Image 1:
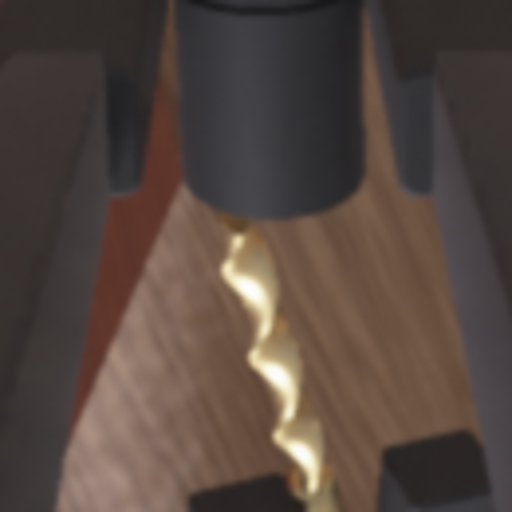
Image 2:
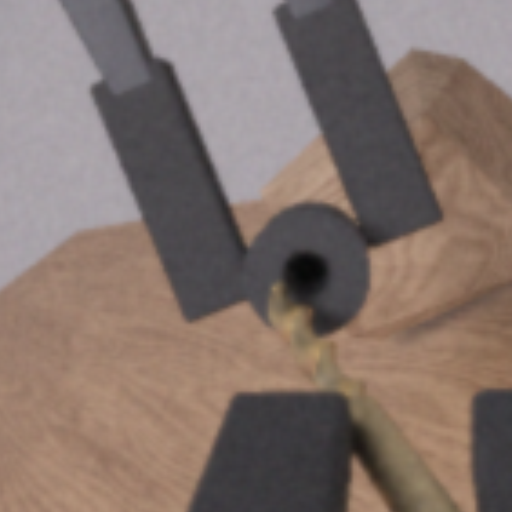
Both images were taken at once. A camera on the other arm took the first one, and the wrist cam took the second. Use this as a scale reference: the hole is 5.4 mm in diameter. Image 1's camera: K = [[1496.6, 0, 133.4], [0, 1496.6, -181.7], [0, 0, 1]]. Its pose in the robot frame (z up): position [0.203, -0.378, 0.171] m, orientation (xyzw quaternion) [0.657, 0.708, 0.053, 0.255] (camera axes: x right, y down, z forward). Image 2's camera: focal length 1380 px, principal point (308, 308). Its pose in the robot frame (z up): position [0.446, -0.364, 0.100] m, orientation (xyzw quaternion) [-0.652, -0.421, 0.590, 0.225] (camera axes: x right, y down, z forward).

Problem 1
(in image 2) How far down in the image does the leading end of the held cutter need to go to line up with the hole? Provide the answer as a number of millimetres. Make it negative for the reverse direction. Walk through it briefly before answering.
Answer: Leading end at (279, 300), hole at (306, 275)
Gap along the axis ≈ 5.3 mm
Pushed straight in, it lands at (282, 295)
Its miss has a component of 19.8 px down in the image
Scale that way ≈ 8.19 px/mm
Offset = 19.8 / 8.19 = 2.4 mm
=> -2.4
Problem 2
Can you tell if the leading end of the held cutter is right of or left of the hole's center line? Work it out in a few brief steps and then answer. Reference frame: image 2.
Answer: Leading end at (279, 300), hole at (306, 275)
Gap along the axis ≈ 5.3 mm
Pushed straight in, it lands at (282, 295)
Its miss has a component of 24.7 px left
Scale that way ≈ 8.23 px/mm
Offset = 24.7 / 8.23 = 3.0 mm
=> left
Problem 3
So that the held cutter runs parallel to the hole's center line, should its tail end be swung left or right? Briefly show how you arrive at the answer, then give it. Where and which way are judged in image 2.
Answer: Leading end at (279, 300)
50 mm back along its center line: (398, 473)
If it were straight, that would be at (247, 375)
The difference has a component of 149.9 px right
At about 12.06 px/mm, that's 149.9 / 12.06 = 12.4 mm
Its tail end leans asin(12.4 / 50) = 14° that way, so its leading end points left
=> left
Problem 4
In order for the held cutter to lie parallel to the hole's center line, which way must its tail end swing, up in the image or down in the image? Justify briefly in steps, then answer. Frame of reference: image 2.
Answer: Leading end at (279, 300)
50 mm back along its center line: (398, 473)
If it were straight, that would be at (247, 375)
The difference has a component of 102.2 px down in the image
At about 11.83 px/mm, that's 102.2 / 11.83 = 8.6 mm
Its tail end leans asin(8.6 / 50) = 10° that way, so its leading end points up in the image
=> up
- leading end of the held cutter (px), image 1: (232, 217)
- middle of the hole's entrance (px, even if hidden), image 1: (273, 169)
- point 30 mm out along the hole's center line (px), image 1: (284, 459)
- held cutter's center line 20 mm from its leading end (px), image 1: (276, 363)
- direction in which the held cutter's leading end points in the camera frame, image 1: [-0.24, -0.83, -0.51]
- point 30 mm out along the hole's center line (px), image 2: (296, 307)
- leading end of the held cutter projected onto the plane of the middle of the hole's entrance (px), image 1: (230, 163)
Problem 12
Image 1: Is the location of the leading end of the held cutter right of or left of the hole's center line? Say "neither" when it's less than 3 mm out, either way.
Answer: left
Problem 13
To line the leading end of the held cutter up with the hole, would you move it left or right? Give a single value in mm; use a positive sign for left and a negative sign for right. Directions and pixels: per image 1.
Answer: -3.7
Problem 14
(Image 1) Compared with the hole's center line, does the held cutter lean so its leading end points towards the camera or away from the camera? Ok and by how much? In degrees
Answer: 15° towards
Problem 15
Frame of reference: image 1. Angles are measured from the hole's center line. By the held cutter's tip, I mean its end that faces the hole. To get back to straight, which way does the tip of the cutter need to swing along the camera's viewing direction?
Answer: Away from the camera
